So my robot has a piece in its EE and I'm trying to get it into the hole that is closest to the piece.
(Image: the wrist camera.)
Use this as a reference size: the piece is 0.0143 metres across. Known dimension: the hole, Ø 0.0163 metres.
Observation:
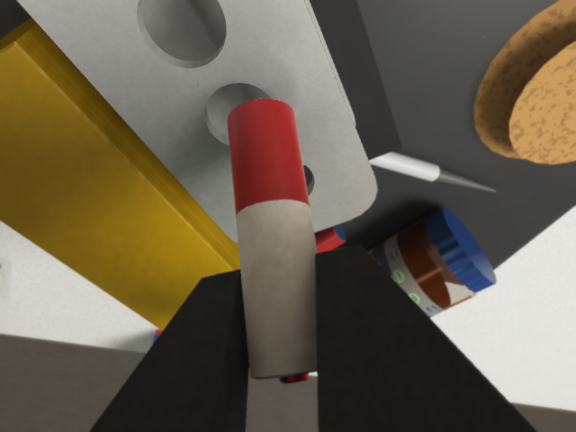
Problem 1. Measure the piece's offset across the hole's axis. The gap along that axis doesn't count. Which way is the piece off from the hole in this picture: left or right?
right
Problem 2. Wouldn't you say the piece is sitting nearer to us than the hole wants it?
Yes
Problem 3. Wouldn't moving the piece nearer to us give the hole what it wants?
No
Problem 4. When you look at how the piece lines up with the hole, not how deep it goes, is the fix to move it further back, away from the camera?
Yes
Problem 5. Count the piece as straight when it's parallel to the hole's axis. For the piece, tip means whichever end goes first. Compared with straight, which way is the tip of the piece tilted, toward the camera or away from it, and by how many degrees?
Toward the camera, 25°
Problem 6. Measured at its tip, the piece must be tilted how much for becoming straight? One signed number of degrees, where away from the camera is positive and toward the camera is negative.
+25°
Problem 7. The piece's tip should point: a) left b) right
b
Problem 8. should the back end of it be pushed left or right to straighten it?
left
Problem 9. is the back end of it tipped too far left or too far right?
right
